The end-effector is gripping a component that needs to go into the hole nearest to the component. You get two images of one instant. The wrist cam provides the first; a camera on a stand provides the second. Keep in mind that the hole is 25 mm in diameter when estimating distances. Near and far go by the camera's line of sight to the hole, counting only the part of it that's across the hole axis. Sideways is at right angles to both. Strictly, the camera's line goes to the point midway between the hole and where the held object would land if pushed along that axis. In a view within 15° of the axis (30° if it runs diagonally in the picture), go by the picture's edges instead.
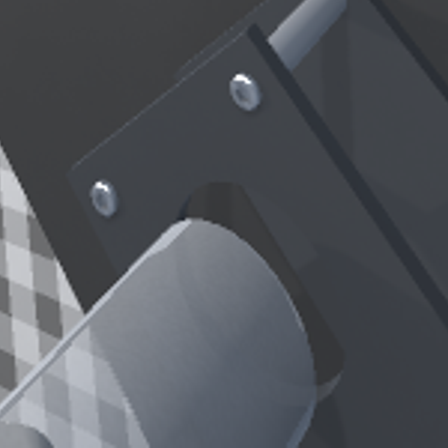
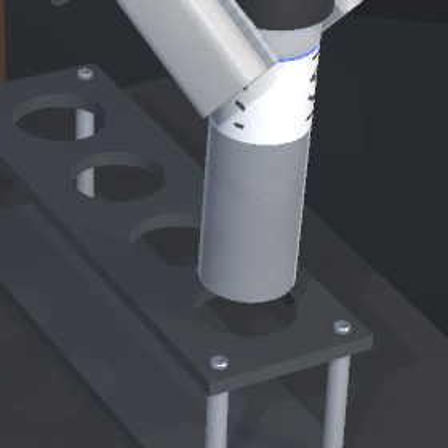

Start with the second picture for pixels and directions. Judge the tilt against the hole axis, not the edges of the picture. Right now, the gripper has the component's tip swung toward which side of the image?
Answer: Left
